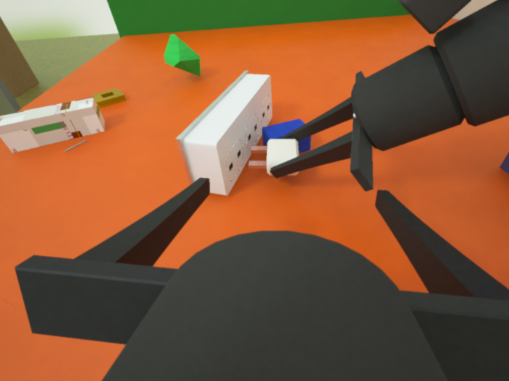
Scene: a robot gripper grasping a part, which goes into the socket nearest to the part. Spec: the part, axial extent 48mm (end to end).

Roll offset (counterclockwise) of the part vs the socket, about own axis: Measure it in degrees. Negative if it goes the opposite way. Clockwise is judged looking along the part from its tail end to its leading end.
7
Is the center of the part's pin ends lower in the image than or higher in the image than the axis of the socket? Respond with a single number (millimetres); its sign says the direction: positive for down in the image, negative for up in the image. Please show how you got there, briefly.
Leading end at [249, 156], socket at [235, 160]
Gap along the axis ≈ 13.8 mm
Pushed straight in, it lands at [236, 155]
Its miss has a component of 4.9 px up in the image
Scale that way ≈ 0.99 px/mm
Offset = 4.9 / 0.99 = 4.9 mm
Answer: -4.9
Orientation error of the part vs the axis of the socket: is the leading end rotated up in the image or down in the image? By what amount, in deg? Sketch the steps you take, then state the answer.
Leading end at [249, 156]
30 mm back along its center line: [279, 156]
If it were straight, that would be at [279, 160]
The difference has a component of 3.9 px up in the image
At about 1.02 px/mm, that's 3.9 / 1.02 = 3.8 mm
Its tail end leans asin(3.8 / 30) = 7° that way, so its leading end points down in the image
Answer: down, 7°
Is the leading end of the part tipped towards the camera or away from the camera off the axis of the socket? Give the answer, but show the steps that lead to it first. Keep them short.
If it were straight, the part would be seen about 72° from end-on
It's seen about 83° from end-on
Its tail end leans 83 - 72 = 11° away from the camera, so its leading end points towards the camera
Answer: towards
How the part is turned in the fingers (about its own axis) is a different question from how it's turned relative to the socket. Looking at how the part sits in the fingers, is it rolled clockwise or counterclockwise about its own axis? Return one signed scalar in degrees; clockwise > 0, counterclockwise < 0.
0
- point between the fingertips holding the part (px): [278, 156]
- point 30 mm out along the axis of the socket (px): [263, 163]
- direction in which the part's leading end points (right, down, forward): [-1.00, 0.00, 0.04]
